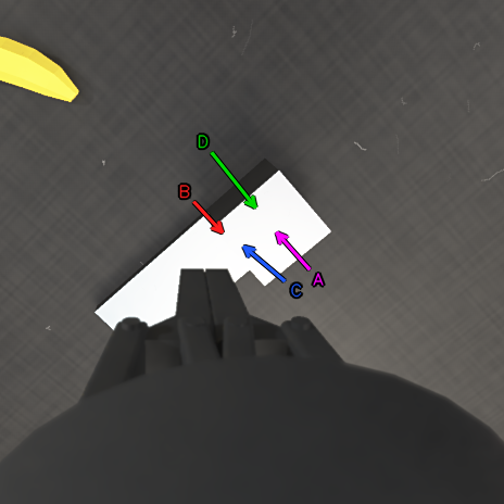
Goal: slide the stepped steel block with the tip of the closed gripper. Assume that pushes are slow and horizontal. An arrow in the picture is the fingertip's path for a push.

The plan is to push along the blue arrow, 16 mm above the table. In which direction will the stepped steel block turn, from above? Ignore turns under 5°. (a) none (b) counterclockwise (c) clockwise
a
